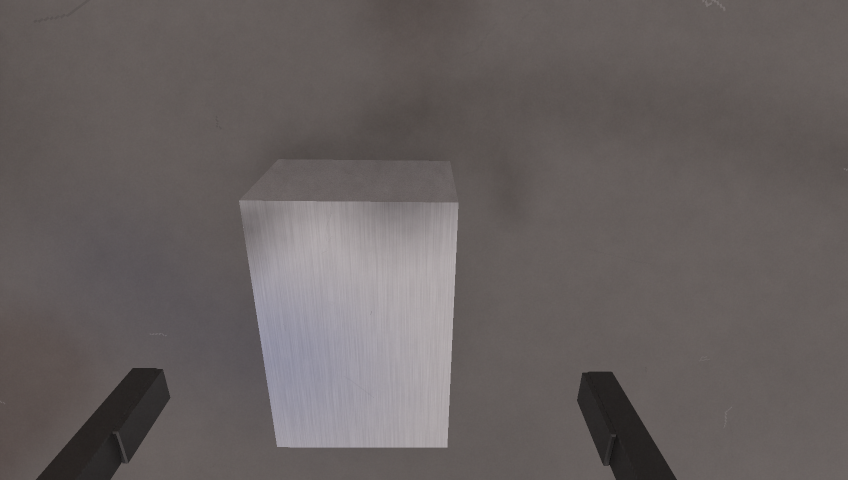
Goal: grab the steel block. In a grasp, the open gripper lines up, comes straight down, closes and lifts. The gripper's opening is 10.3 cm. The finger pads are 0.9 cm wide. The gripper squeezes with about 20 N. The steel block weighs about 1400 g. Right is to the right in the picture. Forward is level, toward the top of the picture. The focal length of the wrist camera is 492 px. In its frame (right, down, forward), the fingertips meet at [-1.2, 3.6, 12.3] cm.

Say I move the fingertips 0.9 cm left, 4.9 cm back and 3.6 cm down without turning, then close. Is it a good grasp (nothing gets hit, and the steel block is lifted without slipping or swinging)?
No.
